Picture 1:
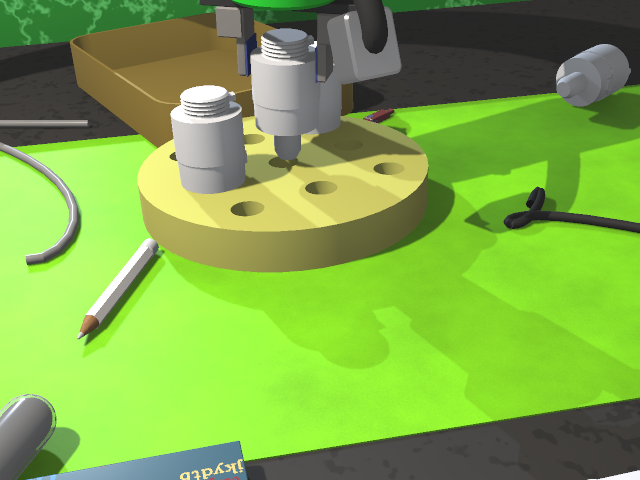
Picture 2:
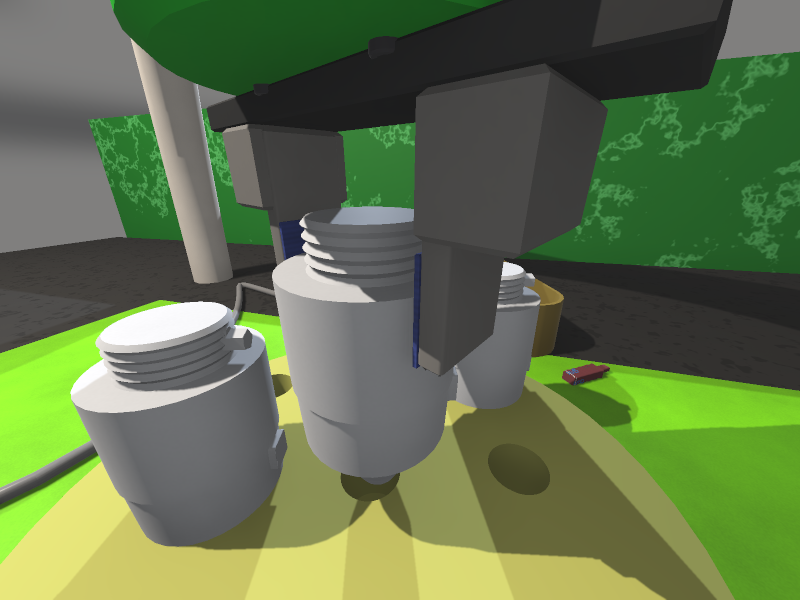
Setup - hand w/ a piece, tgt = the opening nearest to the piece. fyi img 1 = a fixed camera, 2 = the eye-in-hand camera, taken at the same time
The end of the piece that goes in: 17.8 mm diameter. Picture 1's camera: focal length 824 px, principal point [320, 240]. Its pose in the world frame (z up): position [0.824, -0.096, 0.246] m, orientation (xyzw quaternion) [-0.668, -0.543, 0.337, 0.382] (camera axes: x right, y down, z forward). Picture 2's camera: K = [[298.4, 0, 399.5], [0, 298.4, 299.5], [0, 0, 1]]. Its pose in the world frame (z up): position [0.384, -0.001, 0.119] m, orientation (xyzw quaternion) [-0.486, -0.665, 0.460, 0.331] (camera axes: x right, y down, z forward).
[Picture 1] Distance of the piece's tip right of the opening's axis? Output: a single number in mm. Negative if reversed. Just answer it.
3.0
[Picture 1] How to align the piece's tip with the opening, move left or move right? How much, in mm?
left, 3.0 mm
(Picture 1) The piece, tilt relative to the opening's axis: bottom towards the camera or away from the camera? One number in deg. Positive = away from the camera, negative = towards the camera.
3
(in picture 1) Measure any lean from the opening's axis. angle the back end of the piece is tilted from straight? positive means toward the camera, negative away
+3°
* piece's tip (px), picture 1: [287, 156]
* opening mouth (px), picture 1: [283, 161]
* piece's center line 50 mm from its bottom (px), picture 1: [286, 84]
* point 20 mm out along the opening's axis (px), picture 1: [282, 133]
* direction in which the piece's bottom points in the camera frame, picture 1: [0.00, 0.85, 0.52]
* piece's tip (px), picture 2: [378, 466]
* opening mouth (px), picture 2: [370, 472]
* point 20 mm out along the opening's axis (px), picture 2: [367, 426]
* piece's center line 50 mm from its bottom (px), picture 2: [372, 338]
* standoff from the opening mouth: 3.8 mm
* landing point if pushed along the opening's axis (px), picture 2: [378, 474]
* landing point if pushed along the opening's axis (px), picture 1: [288, 161]
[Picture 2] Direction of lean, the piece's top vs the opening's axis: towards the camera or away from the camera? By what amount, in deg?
towards, 3°
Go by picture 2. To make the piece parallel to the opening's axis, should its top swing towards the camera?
no
